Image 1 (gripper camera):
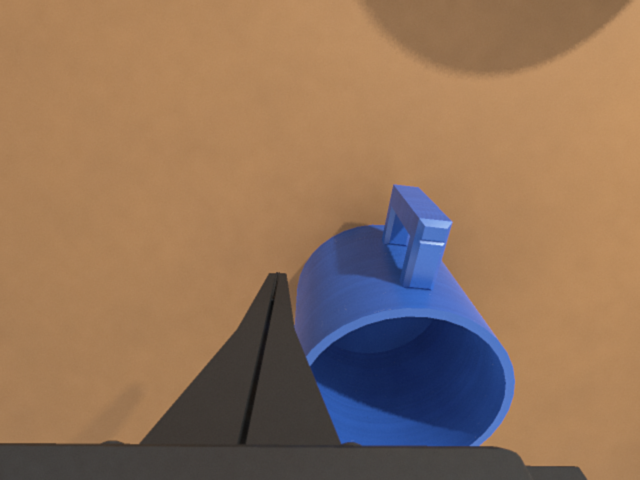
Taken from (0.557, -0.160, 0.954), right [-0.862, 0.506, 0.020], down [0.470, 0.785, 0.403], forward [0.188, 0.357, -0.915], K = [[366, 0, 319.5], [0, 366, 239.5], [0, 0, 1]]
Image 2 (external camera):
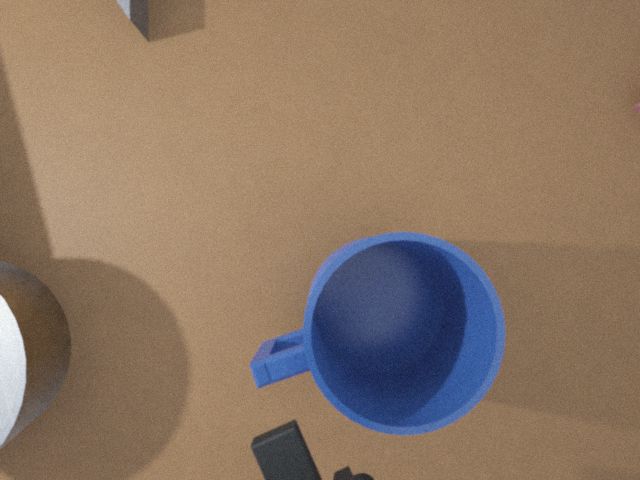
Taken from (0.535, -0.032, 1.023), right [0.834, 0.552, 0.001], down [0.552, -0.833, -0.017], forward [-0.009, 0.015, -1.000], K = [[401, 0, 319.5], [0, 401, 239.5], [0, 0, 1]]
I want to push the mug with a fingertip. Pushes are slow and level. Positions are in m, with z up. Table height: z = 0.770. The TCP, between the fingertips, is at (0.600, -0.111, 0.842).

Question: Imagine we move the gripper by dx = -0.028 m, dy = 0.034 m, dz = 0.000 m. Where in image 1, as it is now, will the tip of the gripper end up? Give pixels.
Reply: (391, 315)

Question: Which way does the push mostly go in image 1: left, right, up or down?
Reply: right

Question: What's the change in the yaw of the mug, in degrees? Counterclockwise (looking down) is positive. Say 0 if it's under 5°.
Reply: -14

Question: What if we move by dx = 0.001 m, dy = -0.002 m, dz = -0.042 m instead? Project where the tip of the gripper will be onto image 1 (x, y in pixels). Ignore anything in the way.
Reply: (280, 232)

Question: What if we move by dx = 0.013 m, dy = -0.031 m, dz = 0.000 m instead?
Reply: (192, 229)

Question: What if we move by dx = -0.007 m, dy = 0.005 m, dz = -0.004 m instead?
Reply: (301, 277)

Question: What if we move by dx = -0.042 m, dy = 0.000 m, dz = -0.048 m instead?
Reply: (366, 184)

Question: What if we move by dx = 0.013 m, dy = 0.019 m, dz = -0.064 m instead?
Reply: (286, 257)

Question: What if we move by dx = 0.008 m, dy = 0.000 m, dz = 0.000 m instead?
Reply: (258, 291)

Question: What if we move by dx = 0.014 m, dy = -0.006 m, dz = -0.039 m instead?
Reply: (252, 241)

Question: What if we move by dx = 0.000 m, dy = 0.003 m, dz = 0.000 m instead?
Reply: (282, 286)
